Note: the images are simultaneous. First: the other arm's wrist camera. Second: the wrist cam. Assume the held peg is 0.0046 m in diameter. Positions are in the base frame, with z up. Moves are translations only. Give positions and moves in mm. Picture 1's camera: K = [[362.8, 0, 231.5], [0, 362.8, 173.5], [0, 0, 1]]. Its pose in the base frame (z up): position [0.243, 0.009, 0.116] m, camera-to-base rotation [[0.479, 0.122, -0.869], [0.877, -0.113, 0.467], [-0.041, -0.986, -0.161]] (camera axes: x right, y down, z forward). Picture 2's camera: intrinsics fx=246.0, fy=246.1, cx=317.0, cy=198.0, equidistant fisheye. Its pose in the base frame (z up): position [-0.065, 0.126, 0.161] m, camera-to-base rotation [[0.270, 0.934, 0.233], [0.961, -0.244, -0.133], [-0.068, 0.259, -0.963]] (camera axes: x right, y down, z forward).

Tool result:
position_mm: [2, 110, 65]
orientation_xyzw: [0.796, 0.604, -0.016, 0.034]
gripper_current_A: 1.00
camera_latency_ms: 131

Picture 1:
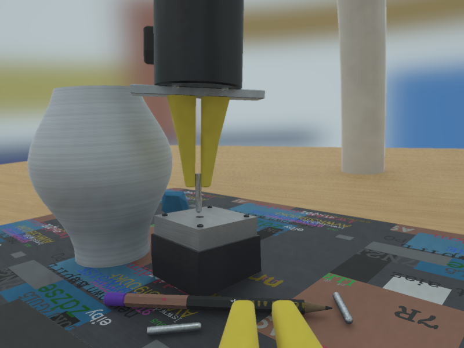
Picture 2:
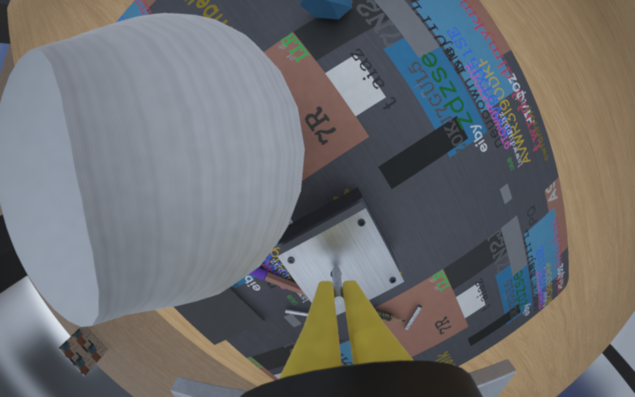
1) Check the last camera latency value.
131 ms
